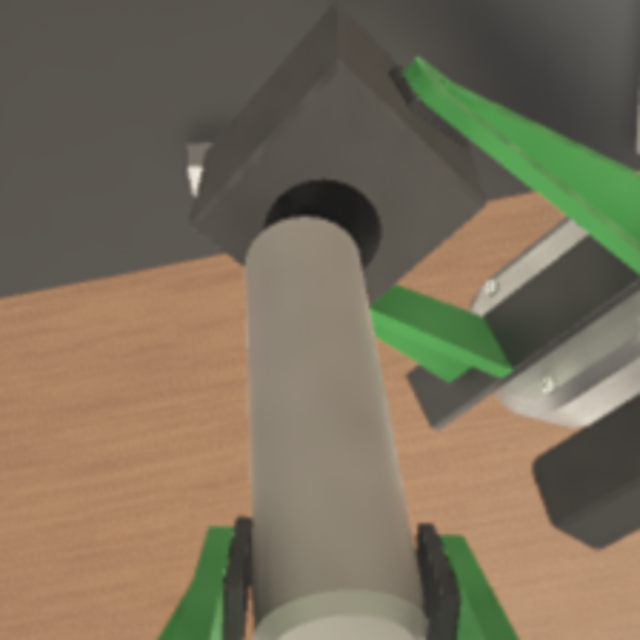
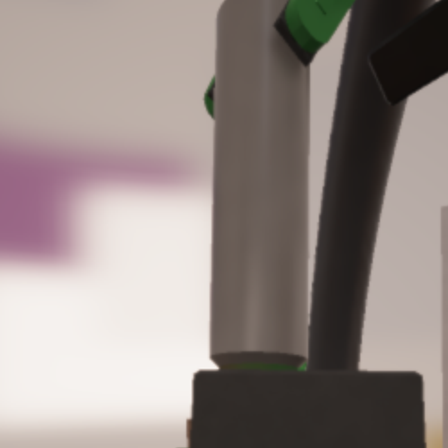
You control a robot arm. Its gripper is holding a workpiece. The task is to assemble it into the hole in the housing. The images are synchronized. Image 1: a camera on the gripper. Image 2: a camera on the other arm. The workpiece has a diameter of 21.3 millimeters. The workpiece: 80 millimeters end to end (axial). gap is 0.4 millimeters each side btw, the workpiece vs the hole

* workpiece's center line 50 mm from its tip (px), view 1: x=323, y=464
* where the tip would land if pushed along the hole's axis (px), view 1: x=302, y=250
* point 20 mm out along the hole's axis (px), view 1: x=322, y=295
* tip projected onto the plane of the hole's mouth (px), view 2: x=257, y=387
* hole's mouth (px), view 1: x=322, y=234
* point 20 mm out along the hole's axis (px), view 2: x=281, y=297
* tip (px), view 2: x=258, y=368

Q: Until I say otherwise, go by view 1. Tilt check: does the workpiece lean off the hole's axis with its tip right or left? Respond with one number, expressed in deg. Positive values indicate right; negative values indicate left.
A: -4

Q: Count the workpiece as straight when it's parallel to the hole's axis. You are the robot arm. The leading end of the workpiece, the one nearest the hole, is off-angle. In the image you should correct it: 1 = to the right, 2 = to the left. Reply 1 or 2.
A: 1

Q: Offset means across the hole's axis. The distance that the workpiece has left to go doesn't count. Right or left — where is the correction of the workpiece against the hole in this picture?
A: Right

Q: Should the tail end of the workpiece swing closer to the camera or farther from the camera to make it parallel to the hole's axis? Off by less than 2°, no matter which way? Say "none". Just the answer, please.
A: closer

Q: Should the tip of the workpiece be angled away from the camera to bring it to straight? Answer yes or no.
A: yes

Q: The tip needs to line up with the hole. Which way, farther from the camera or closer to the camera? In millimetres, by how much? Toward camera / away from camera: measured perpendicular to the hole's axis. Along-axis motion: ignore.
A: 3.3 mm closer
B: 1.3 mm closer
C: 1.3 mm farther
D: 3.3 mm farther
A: A

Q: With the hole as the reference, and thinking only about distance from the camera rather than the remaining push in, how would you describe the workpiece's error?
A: Further from the camera than the target
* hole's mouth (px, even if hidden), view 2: x=281, y=387
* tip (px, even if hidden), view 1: x=301, y=261

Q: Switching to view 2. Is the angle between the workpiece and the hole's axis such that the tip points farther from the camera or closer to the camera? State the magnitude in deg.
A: farther, 6°

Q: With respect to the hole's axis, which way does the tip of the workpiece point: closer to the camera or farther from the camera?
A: farther
